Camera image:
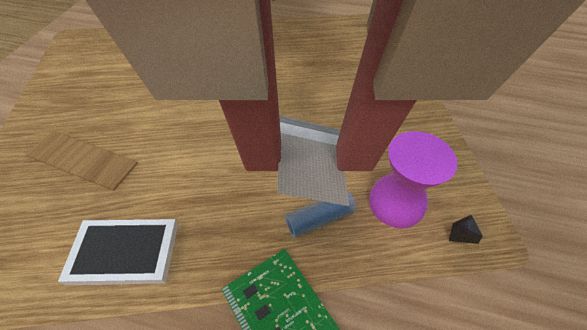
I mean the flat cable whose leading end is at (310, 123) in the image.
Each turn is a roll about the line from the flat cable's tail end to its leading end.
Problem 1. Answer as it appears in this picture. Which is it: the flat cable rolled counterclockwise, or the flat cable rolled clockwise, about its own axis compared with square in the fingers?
Clockwise
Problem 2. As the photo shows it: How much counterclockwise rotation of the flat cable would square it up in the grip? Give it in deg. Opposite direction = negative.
+17
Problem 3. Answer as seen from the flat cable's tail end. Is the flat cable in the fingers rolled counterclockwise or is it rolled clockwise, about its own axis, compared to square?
Clockwise
